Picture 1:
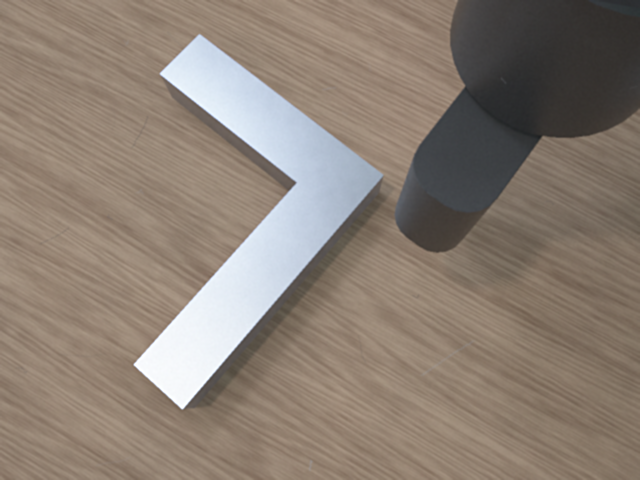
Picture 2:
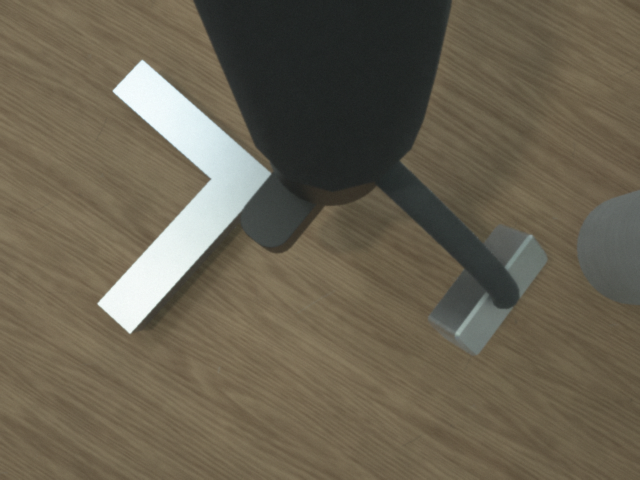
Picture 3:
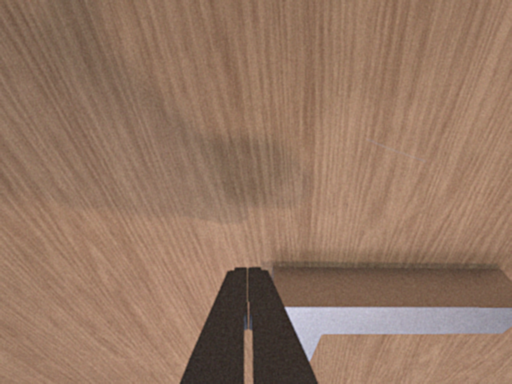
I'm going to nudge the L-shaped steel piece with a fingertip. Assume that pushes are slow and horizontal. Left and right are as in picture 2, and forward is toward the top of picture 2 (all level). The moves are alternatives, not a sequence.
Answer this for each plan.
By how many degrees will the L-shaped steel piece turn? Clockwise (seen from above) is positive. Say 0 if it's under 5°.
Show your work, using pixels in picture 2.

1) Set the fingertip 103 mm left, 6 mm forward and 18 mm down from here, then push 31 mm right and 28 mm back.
Center of mass: [186, 194]
Path: [177, 185] to [222, 225]
Looking along the push, its line passes 1 mm left of the center of mass.
That leaves almost no lever to turn it.
Answer: 0

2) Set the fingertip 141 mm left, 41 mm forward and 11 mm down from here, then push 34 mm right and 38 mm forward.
Center of mass: [186, 194]
Path: [120, 132] to [171, 77]
Looking along the push, its line passes 61 mm left of the center of mass.
Pushing on the left turns it clockwise.
Answer: 25

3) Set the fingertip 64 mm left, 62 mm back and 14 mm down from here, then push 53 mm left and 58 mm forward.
Center of mass: [186, 194]
Path: [231, 283] to [155, 198]
Looking along the push, its line passes 18 mm left of the center of mass.
Pushing on the left turns it clockwise.
Answer: 14
